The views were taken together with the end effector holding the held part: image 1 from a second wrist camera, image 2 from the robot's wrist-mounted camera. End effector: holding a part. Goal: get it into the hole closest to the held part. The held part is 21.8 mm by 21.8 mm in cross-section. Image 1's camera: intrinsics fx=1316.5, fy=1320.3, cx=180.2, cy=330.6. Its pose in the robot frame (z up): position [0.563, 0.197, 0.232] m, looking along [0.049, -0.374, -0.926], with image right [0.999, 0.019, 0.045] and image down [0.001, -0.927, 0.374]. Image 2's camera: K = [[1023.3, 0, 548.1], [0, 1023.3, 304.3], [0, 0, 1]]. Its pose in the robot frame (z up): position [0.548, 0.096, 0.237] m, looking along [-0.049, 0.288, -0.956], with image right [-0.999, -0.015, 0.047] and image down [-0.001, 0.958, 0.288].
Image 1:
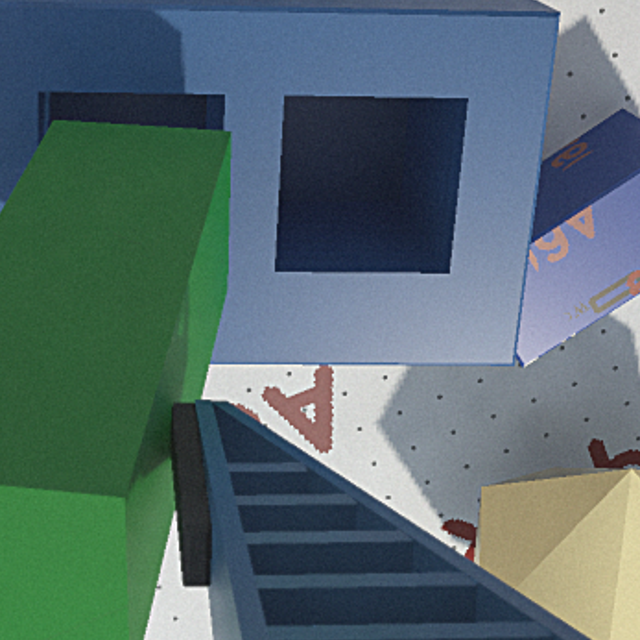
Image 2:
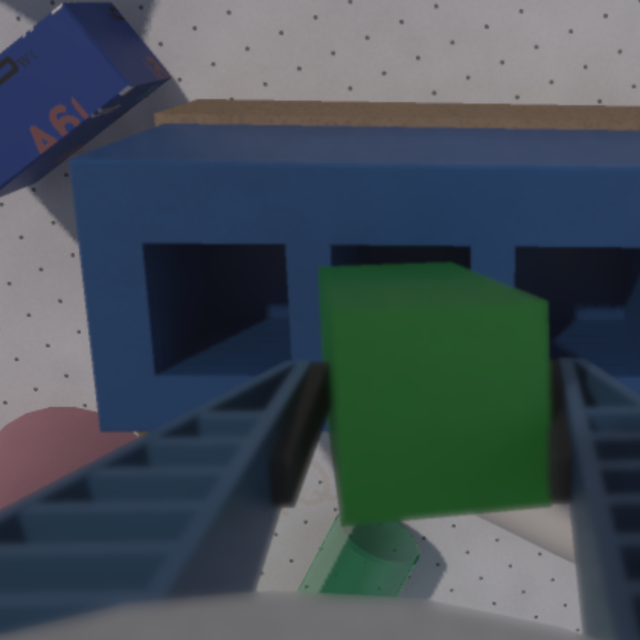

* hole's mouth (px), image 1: (130, 184)
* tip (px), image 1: (143, 206)
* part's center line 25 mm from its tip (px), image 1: (103, 310)
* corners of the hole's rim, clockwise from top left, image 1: (37, 91), (225, 94), (218, 271), (40, 270)
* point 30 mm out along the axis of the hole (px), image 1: (133, 257)
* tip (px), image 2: (387, 329)
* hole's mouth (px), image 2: (402, 312)
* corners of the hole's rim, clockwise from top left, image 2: (330, 244), (470, 245), (471, 376), (335, 376)
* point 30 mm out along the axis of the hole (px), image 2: (384, 371)
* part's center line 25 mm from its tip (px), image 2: (403, 351)
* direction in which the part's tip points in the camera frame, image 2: [-0.24, -0.10, 0.97]
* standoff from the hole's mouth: 10.1 mm
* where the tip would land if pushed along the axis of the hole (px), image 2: (393, 312)
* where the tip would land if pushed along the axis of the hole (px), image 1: (141, 184)
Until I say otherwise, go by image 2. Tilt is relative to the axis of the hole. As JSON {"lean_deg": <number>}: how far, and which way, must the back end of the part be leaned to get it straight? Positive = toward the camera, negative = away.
{"lean_deg": -14}
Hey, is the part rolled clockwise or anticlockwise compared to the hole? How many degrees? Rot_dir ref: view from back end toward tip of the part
1° anticlockwise
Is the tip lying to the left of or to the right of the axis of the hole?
left
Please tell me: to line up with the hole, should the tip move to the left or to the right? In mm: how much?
1.4 mm right
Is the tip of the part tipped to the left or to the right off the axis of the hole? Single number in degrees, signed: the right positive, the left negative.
-7
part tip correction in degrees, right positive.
7
